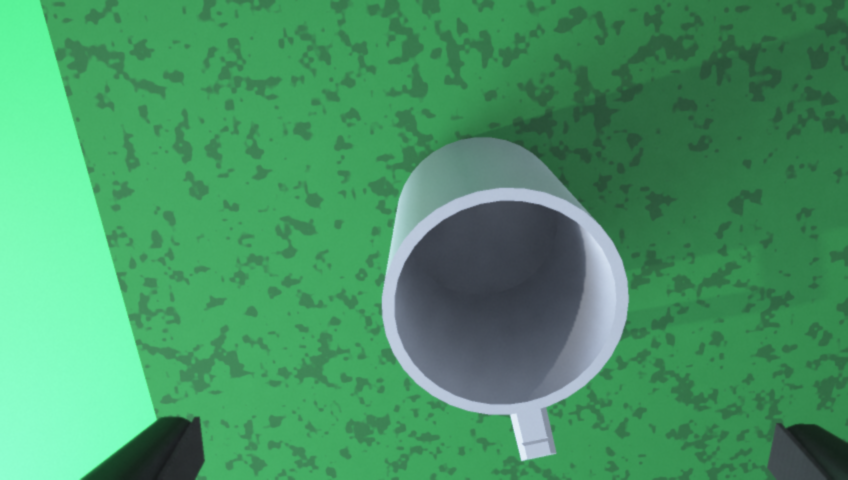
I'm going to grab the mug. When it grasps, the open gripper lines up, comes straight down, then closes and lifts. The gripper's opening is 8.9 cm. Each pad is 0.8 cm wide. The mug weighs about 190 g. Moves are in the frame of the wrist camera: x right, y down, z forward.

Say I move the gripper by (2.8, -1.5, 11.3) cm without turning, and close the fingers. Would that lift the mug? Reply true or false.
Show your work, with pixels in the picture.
Open fingertips: (405, 288) and (672, 291)
Their height above the table: 6.2 cm
Way in: a finger hits the mug at (399, 331).
Answer: false

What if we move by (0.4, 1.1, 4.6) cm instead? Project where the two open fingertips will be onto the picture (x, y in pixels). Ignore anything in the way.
(288, 424) and (678, 429)
